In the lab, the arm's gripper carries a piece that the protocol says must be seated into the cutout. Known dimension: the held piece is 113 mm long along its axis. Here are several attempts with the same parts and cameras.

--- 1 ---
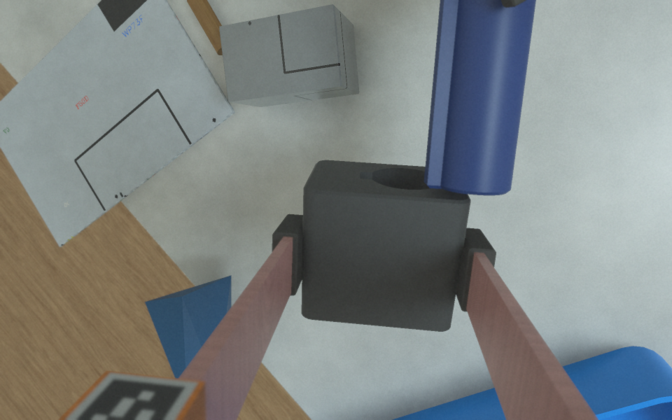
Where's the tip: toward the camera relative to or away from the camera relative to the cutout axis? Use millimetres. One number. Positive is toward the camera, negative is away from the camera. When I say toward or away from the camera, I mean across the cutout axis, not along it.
12.7
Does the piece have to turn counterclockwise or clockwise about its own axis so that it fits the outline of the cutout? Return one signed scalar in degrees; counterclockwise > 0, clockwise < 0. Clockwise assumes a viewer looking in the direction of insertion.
-5
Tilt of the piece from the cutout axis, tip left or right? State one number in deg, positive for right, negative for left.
2
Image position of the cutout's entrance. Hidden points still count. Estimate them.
(405, 178)
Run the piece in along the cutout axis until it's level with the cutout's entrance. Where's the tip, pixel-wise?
(471, 196)
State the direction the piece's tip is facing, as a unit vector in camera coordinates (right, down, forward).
[-0.04, 0.97, 0.23]

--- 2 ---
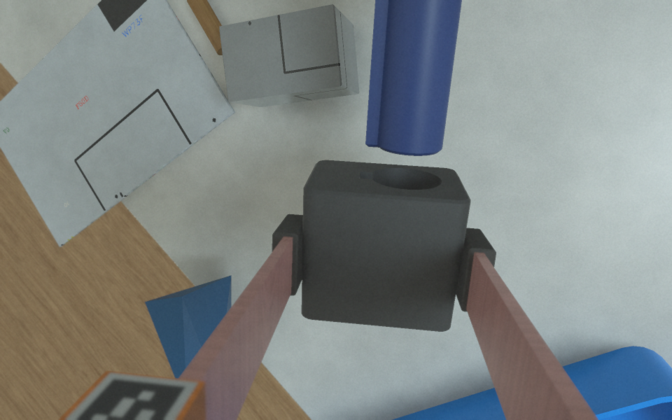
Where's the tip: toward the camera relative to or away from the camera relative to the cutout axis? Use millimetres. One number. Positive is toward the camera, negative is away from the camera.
-1.1
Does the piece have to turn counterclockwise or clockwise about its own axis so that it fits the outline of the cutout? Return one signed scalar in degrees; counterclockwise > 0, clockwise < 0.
0
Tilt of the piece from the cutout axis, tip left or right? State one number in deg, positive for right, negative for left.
0
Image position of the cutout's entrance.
(405, 178)
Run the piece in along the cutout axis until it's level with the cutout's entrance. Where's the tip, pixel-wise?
(405, 177)
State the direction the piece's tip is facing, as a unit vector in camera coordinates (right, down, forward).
[-0.04, 0.93, 0.37]

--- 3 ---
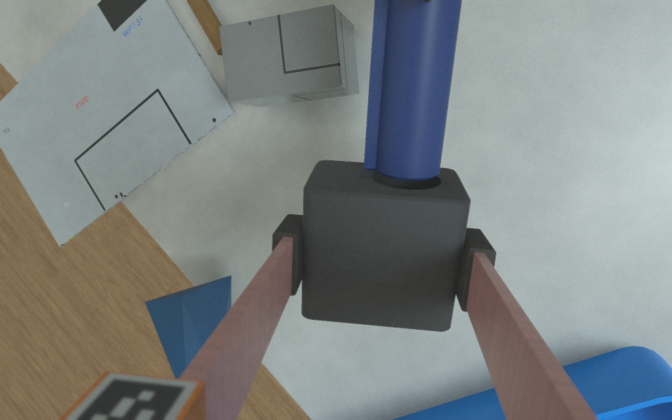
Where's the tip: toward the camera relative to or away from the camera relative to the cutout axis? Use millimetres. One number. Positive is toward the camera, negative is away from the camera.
0.0
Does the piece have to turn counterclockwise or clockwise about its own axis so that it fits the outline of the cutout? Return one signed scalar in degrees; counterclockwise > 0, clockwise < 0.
0
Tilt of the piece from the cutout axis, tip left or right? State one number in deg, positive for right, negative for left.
0
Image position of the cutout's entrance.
(405, 178)
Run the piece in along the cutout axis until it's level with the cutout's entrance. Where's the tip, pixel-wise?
(405, 178)
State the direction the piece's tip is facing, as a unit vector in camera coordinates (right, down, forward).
[-0.04, 0.93, 0.37]
